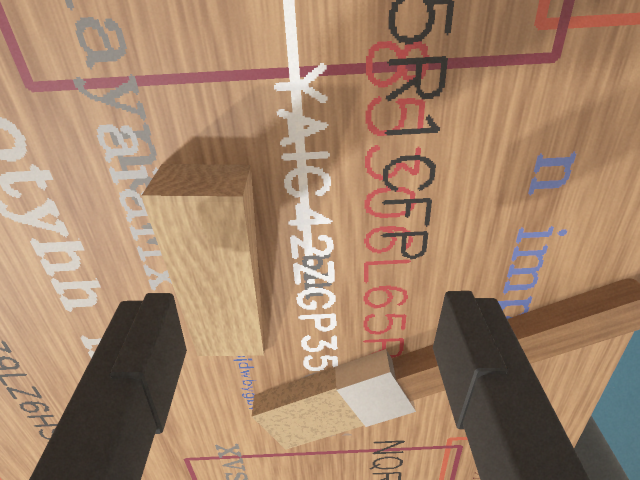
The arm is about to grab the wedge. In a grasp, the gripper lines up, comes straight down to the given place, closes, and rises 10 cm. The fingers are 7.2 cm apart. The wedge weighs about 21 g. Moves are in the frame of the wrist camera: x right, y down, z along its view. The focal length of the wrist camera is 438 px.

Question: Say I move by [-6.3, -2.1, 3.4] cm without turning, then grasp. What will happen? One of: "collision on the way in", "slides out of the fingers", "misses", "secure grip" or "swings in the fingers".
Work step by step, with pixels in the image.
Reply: Open fingertips: [35, 245] and [238, 244]
Their height above the table: 0.7 cm
Way in: a finger hits the wedge at [248, 237].
Answer: collision on the way in
